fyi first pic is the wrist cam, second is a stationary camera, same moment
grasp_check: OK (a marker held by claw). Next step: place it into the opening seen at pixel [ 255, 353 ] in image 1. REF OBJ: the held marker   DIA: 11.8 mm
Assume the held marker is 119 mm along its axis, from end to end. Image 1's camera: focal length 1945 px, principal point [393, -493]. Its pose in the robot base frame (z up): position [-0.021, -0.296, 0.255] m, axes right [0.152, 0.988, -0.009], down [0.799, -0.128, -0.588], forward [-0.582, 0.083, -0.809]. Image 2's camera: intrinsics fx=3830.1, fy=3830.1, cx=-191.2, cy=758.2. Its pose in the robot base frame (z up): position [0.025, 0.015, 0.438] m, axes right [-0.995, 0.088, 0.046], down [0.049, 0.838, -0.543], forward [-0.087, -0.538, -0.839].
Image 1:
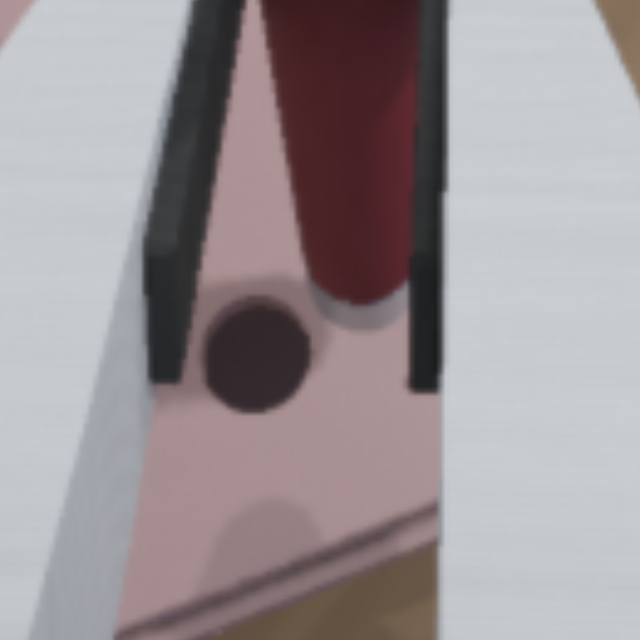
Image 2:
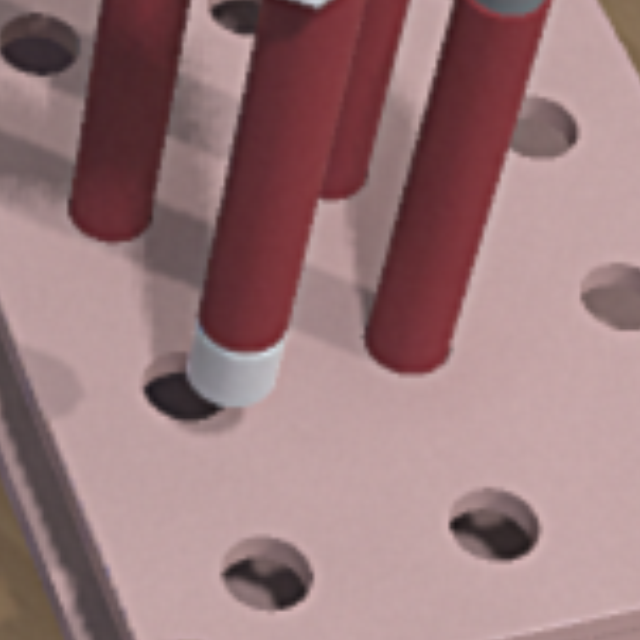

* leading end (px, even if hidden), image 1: [363, 274]
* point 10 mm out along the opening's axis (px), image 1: [249, 331]
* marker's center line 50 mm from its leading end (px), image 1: [350, 111]
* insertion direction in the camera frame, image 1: [0.01, 0.59, 0.81]
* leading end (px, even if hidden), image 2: [230, 376]
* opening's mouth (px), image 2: [186, 386]
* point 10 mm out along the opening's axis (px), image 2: [195, 339]
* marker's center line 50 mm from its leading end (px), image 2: [288, 115]
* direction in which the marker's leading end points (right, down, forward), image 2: [-0.05, 0.54, 0.84]
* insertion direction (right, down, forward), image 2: [-0.05, 0.54, 0.84]
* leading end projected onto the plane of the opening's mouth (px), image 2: [212, 458]
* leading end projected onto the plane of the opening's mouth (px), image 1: [366, 317]

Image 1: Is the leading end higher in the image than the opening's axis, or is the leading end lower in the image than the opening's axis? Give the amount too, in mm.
higher, 3.7 mm

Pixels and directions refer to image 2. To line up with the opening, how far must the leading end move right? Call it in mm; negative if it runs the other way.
-5.5

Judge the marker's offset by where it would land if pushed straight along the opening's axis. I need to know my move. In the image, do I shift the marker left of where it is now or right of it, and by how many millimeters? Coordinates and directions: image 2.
Left of it, 5.5 mm
